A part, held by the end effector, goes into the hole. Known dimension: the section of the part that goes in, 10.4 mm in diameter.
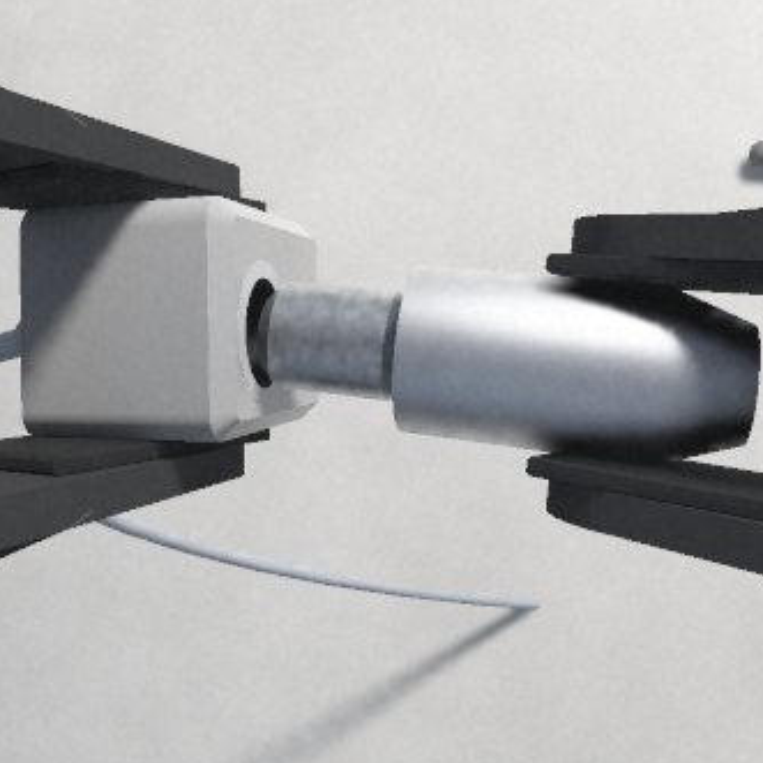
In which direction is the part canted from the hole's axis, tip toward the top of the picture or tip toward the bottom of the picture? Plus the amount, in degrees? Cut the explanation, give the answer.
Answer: 6.9 degrees up
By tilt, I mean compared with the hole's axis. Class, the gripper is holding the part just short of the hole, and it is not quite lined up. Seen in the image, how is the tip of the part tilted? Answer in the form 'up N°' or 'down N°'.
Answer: up 6.9°
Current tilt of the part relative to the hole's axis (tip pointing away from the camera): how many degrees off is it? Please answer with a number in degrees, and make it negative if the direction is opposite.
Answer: -0.5
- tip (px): [270, 332]
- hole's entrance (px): [264, 332]
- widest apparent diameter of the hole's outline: 110 px
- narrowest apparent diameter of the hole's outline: 37 px
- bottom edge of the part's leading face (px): [266, 369]
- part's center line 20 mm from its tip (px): [475, 355]
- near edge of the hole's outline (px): [244, 333]
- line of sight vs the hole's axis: 70.3 degrees
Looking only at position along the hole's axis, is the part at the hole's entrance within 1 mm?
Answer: yes
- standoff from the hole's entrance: 1 mm
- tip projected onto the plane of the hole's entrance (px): [265, 332]
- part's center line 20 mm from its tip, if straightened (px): [476, 329]
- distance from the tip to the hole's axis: 0 mm
